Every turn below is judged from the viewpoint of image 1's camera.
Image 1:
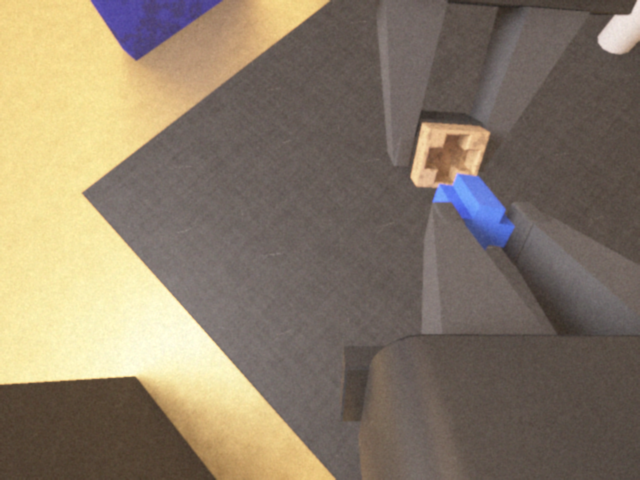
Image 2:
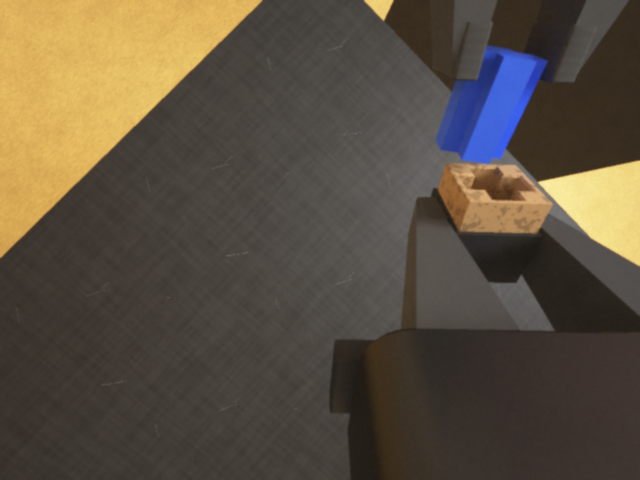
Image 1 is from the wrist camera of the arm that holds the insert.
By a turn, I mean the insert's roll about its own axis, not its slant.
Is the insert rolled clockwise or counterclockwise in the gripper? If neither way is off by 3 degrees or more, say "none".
clockwise
